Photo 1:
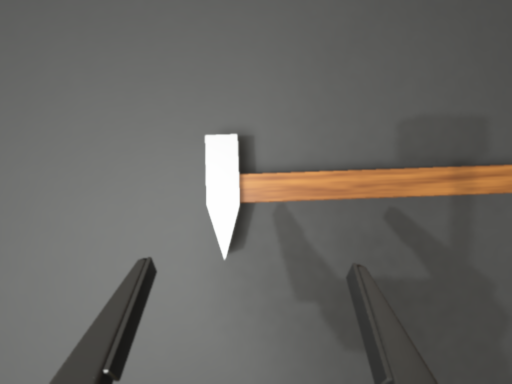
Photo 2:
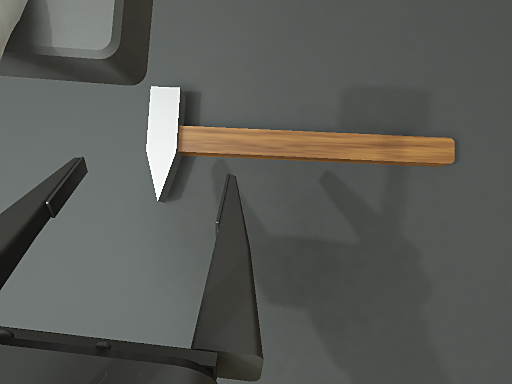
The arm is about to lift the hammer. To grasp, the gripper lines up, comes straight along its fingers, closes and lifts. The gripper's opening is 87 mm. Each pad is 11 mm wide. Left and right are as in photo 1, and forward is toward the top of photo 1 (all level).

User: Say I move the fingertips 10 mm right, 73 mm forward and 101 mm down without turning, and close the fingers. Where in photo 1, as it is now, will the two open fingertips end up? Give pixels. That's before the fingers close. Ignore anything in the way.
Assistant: [213, 152] and [315, 155]

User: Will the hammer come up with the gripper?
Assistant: No
